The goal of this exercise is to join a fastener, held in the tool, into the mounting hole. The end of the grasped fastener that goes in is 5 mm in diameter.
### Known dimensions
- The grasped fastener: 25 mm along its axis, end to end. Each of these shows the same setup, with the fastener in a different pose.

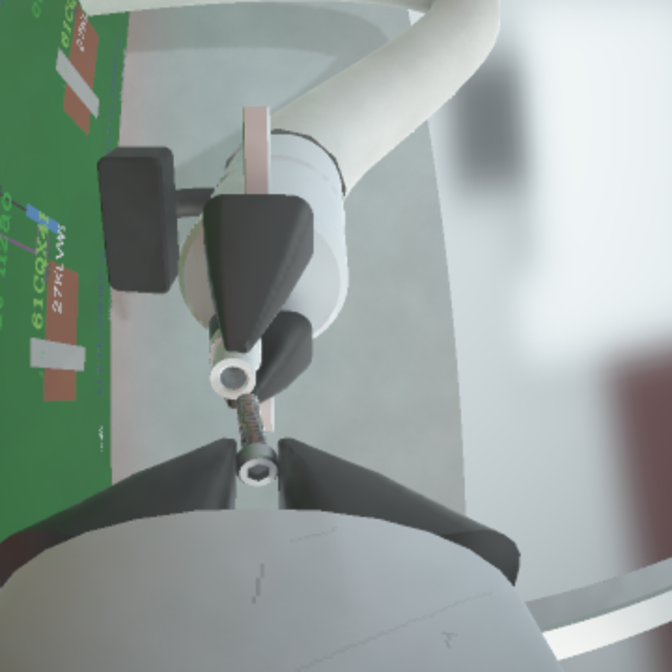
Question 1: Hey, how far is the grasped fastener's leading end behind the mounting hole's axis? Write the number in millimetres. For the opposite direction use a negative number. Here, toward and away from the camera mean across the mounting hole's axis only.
-2.5
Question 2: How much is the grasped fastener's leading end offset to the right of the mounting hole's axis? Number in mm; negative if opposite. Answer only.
+3.5
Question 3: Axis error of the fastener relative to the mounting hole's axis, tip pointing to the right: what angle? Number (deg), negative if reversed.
-6
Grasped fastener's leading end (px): [246, 402]
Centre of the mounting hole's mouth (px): [233, 379]
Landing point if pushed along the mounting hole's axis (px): [248, 371]

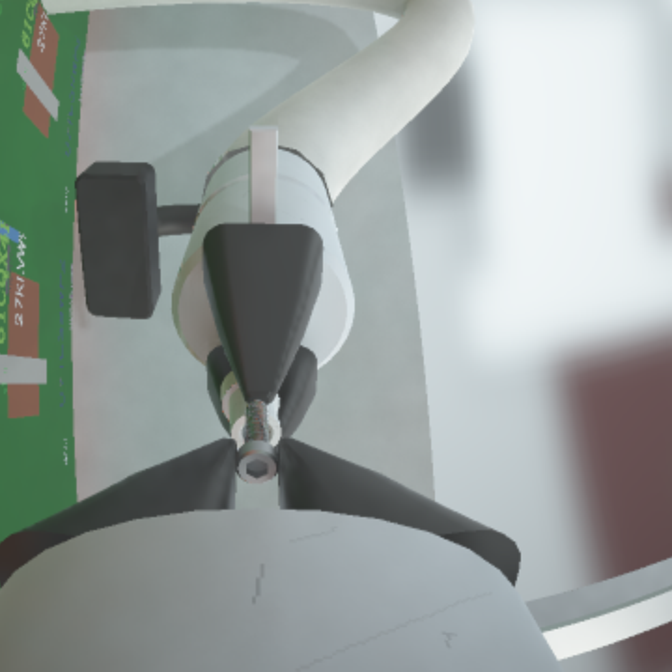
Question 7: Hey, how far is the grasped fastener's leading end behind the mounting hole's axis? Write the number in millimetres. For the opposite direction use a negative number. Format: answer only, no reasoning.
-7.2
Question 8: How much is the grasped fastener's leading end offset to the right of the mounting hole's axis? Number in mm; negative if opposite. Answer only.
+1.2
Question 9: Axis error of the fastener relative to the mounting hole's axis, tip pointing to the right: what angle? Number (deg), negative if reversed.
+5
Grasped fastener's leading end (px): [257, 409]
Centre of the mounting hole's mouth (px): [256, 433]
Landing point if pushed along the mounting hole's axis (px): [256, 405]

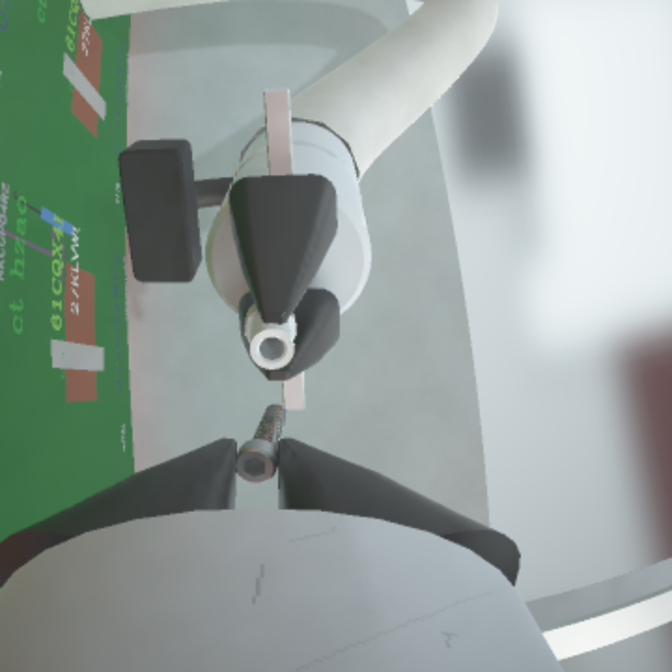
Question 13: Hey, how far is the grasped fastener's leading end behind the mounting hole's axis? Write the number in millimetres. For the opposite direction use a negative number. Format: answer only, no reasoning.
+5.8
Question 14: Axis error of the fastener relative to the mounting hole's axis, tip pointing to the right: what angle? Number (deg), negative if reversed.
+11
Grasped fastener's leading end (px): [276, 413]
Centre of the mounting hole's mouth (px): [272, 349]
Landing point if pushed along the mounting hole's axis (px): [273, 370]
